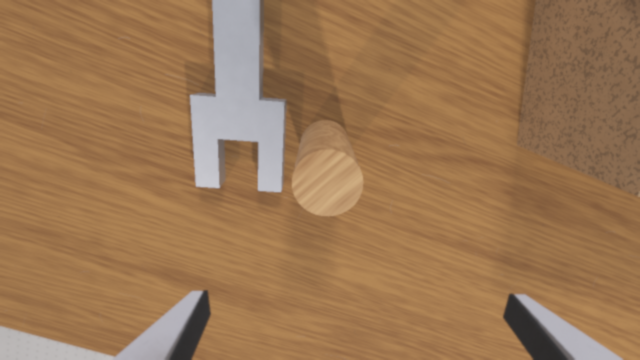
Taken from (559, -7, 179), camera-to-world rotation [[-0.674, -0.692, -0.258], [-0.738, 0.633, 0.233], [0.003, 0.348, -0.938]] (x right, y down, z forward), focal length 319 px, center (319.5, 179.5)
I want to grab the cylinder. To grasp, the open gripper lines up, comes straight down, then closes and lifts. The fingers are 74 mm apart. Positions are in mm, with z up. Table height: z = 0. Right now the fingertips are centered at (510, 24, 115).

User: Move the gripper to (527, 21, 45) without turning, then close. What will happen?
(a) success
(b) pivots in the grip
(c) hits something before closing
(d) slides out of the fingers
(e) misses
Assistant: a

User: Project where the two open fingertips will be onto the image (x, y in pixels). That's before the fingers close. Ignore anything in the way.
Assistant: (235, 163) and (404, 165)

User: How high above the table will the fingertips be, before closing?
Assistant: 45 mm

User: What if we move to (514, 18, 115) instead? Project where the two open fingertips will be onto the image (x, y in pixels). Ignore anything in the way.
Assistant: (213, 279) and (517, 283)

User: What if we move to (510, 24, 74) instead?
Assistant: (245, 223) and (444, 225)
